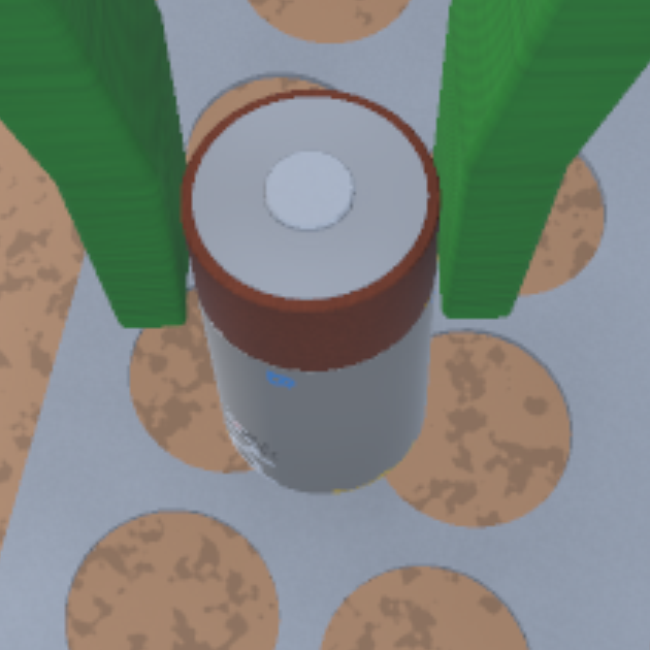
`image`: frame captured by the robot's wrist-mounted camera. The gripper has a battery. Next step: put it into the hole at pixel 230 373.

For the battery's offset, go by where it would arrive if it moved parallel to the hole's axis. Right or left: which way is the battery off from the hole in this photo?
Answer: It's off to the right.
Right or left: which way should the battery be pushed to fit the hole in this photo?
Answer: It should be pushed to the left.
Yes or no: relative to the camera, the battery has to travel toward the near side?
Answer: No
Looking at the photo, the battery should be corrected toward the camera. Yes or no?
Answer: No
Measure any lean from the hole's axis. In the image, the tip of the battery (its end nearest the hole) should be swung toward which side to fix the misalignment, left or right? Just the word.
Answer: left
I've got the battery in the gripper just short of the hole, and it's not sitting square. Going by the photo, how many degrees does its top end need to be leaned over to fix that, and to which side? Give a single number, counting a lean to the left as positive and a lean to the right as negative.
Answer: -5°
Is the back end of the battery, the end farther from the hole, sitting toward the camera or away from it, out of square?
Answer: Away from it
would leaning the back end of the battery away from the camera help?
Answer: no
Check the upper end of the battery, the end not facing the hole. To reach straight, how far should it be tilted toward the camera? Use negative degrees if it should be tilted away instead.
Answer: 7°
